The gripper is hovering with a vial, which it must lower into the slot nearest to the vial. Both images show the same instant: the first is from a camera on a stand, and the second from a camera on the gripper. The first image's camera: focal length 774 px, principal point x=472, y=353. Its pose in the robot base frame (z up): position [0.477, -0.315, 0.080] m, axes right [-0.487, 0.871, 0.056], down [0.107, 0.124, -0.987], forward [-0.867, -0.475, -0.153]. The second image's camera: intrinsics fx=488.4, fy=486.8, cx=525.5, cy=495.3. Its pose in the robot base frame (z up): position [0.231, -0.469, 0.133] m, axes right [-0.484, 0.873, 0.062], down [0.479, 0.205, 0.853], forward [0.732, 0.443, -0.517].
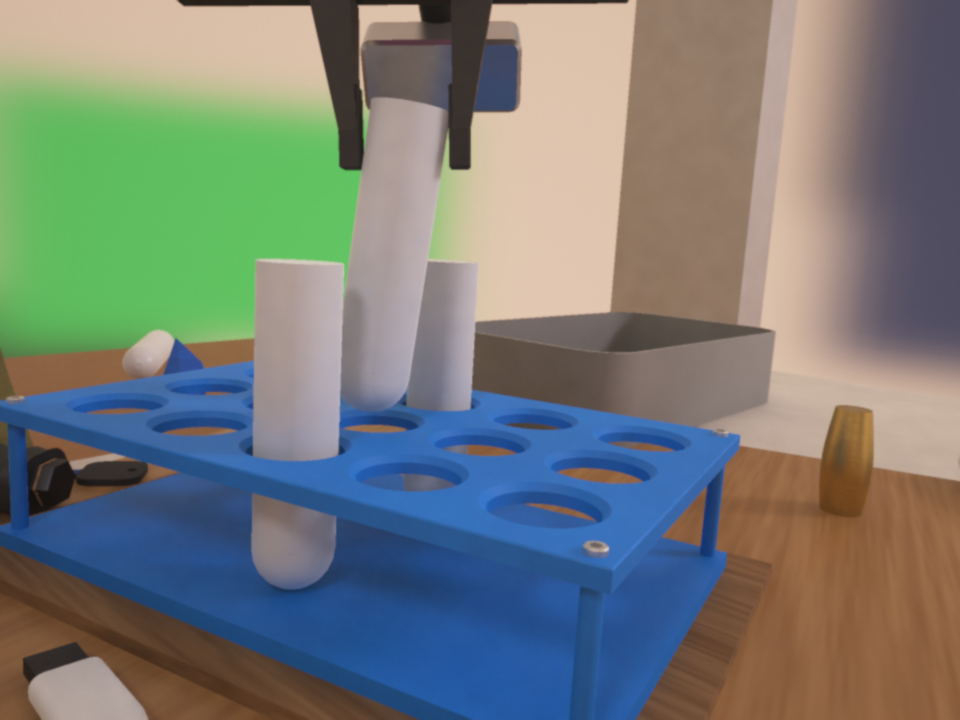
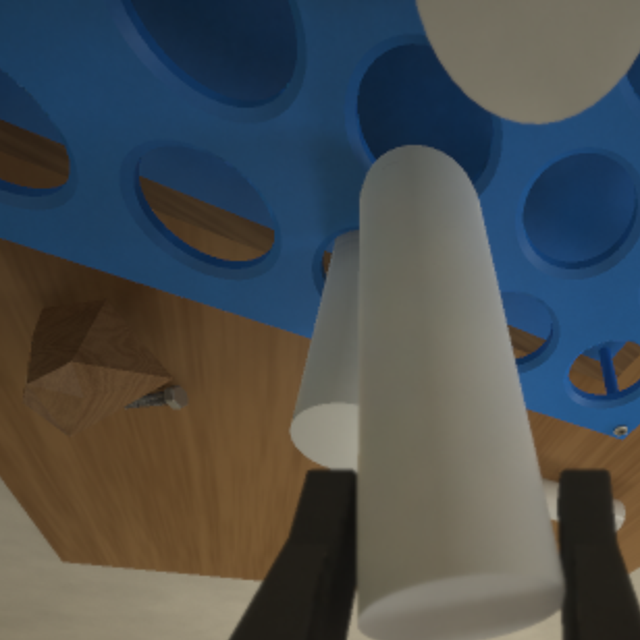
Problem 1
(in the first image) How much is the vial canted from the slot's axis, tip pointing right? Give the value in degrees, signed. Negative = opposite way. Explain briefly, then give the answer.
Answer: Tip at x=366, y=410
50 mm back along its center line: x=389, y=250
If it were straight, that would be at x=372, y=248
The difference has a component of 17.7 px right
At about 3.34 px/mm, that's 17.7 / 3.34 = 5.3 mm
Its tail end leans asin(5.3 / 50) = 6° that way, so its tip points left
Answer: -6

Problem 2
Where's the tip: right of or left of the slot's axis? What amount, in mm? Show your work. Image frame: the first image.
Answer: Tip at x=366, y=410, slot at x=376, y=420
Gap along the axis ≈ 4.8 mm
Pushed straight in, it lands at x=365, y=425
Its miss has a component of 10.7 px left
Scale that way ≈ 3.18 px/mm
Offset = 10.7 / 3.18 = 3.4 mm
Answer: left, 3.4 mm

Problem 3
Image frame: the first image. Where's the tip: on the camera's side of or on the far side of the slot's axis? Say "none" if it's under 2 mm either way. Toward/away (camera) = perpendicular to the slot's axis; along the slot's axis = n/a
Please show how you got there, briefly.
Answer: The first image: tip at x=366, y=410, slot at x=376, y=420
The second image: tip at x=418, y=186, slot at x=425, y=135
Let g be the gap along the axis, d the offset away from the first image's camera, and s the offset to the right in the first image
s ≈ -3.4 mm
In the first image it looks 3.0 mm out along the axis: 0.97 g + 0.24 d = 3.0
In the second image it looks 8.9 mm out along the axis: 0.39 g - 0.85 d - 0.36 s = 8.9
Solving: g = 4.8 mm, d = -6.8 mm
Answer: camera's side

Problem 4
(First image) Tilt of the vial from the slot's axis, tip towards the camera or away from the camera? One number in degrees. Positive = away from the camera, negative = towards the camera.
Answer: 1
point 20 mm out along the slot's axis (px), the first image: x=379, y=358
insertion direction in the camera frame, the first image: [-0.06, 0.99, 0.15]
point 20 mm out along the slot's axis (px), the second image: x=420, y=188
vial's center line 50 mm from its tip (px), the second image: x=437, y=353
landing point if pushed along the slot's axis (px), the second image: x=419, y=175
